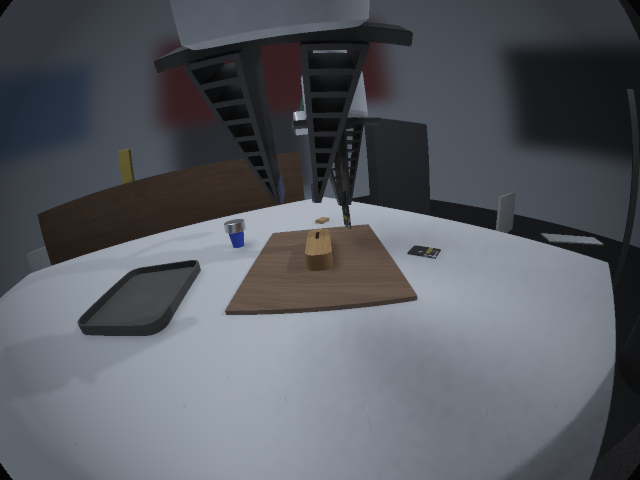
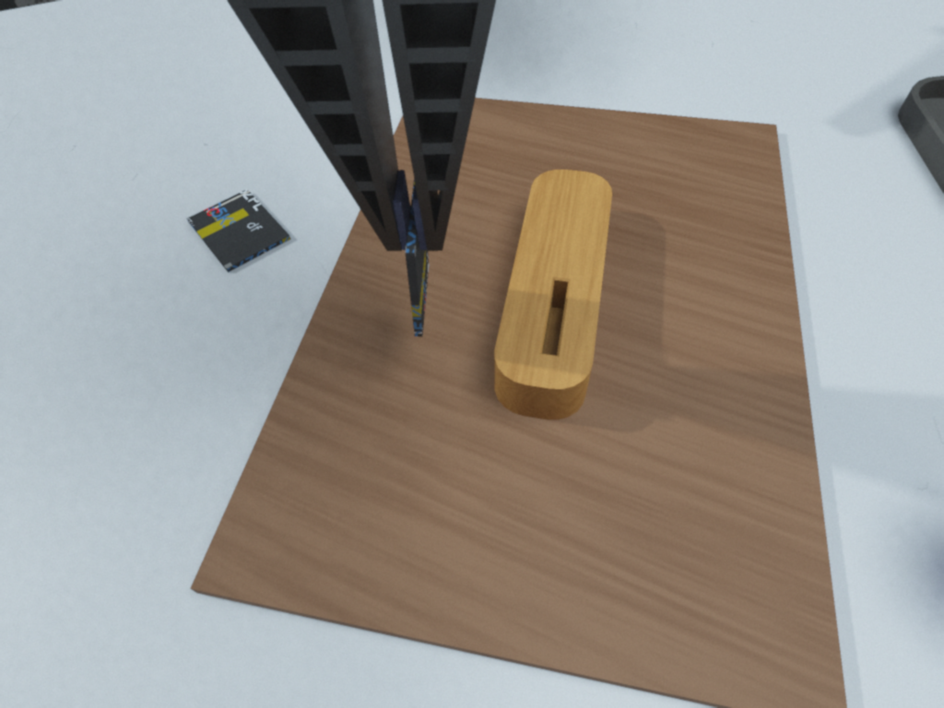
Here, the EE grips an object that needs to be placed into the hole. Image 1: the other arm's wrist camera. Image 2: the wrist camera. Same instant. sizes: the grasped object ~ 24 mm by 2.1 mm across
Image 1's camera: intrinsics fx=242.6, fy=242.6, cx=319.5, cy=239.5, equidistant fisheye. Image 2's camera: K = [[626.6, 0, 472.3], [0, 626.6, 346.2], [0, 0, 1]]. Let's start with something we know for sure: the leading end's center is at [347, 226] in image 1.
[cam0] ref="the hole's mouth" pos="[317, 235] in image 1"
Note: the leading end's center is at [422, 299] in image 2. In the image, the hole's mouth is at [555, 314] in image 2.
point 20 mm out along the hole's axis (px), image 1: [315, 217]
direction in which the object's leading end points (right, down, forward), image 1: [0.15, 0.95, 0.28]
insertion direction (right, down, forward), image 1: [0.10, 0.94, 0.32]
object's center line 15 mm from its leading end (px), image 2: [418, 262]
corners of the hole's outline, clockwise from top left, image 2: [554, 278], [568, 280], [557, 354], [541, 352]
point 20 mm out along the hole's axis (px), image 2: [561, 263]
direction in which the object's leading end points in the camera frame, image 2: [-0.01, 0.55, 0.84]
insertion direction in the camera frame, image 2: [0.03, 0.58, 0.81]
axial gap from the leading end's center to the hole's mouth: 4.8 mm
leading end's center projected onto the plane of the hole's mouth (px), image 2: [423, 311]
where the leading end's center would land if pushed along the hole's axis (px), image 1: [348, 230]

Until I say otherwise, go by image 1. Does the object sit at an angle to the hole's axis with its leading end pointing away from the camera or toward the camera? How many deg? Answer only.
2 degrees toward

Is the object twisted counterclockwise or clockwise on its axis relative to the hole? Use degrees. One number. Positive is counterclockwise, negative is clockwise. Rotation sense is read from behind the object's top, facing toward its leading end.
10

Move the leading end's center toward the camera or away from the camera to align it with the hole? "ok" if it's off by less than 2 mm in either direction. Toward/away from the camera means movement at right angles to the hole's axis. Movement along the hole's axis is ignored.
toward

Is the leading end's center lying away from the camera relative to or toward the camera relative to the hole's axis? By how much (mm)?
5.9 mm away

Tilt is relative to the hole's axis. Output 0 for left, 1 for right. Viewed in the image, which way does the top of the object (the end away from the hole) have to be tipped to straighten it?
1

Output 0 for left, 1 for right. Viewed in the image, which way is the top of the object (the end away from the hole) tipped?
0

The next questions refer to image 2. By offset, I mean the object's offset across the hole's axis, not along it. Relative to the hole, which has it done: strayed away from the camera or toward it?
away

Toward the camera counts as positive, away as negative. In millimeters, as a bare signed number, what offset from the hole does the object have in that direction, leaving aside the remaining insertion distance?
-2.1
